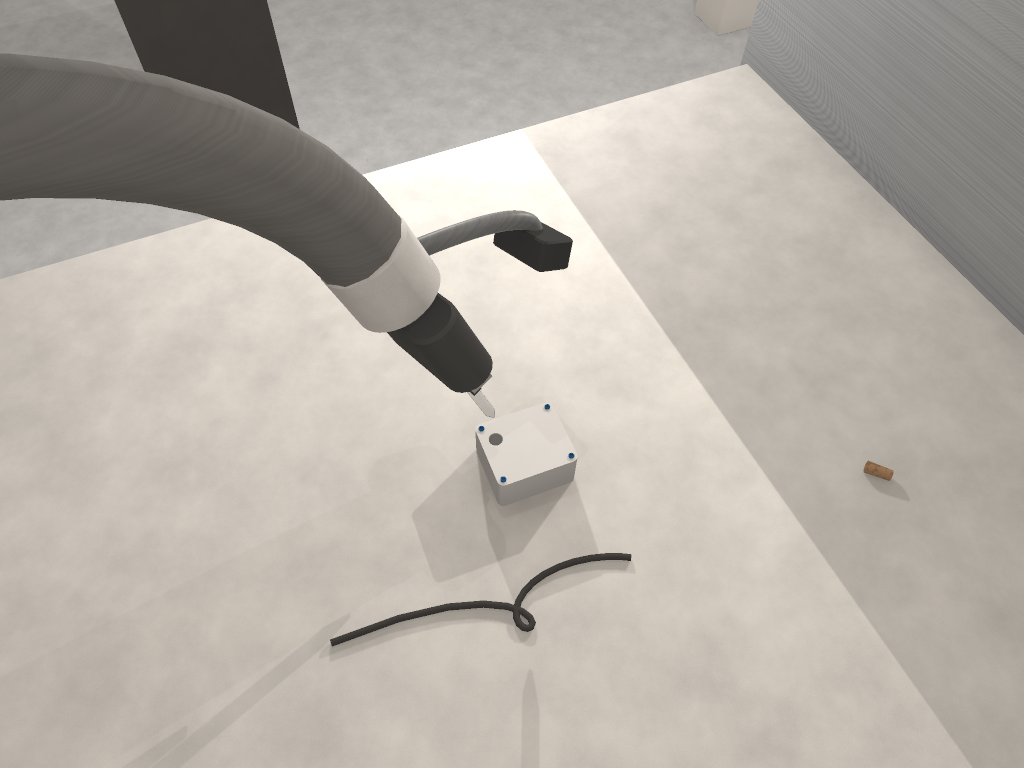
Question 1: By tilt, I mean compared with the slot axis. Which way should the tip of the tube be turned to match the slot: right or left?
Left
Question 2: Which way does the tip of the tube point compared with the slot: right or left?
Right
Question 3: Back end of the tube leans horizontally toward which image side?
Left
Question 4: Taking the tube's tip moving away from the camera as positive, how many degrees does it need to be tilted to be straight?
3°
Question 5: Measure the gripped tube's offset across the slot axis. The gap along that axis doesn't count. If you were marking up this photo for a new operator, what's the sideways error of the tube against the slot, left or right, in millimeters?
Left, 1.4 mm
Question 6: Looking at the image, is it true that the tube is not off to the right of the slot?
Yes
